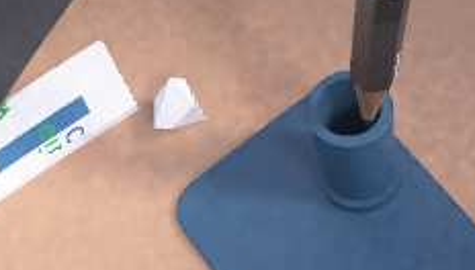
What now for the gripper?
Tilt the held object's back end 8° to the left and 5° toward the viewer, pivoting on its leading end. Shift the held object 3.4 mm to the left and 6.4 mm away from the viewer. Then guide it straight in.
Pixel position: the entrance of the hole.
(349, 106)
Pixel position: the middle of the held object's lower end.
(366, 127)
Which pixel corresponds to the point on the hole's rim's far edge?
(345, 78)
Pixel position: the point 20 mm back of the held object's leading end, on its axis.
(372, 80)
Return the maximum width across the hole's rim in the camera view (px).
66
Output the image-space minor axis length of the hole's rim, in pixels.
57
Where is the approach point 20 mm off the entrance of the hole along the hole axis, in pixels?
(342, 66)
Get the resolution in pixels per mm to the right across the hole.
4.1
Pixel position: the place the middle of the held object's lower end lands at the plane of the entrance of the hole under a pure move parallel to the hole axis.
(366, 127)
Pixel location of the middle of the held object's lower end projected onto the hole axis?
(349, 106)
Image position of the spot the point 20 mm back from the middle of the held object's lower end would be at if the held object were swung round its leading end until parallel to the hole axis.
(361, 88)
